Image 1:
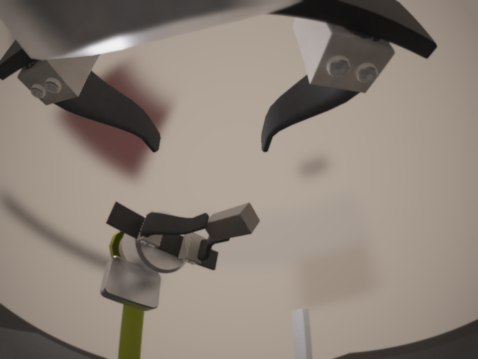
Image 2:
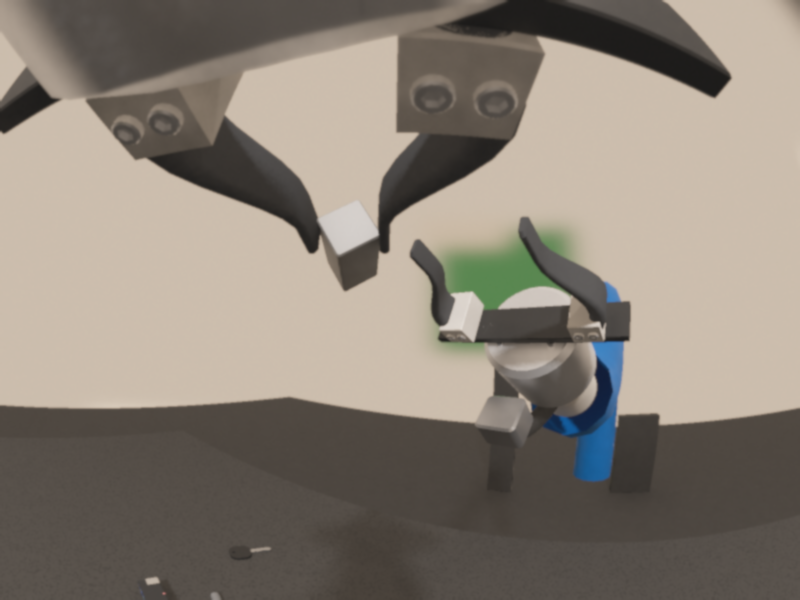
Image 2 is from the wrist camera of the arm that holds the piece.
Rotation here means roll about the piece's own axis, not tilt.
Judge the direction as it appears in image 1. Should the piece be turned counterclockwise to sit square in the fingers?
yes
